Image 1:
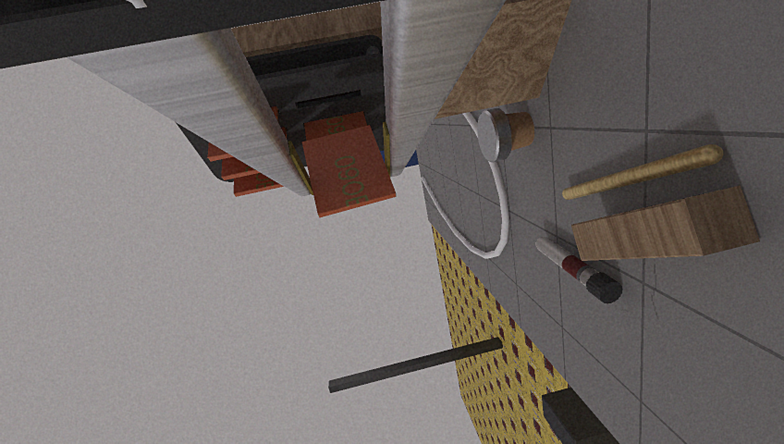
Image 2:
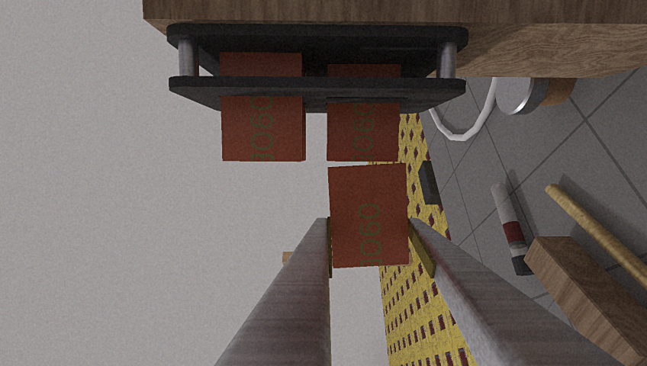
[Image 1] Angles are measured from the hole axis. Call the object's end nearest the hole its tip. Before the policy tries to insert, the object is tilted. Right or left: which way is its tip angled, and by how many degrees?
Left, 4 degrees
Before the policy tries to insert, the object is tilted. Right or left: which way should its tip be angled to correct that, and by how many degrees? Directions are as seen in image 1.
Right, 4 degrees
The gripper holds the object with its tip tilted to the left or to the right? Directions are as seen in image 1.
The tip is tilted to the left.
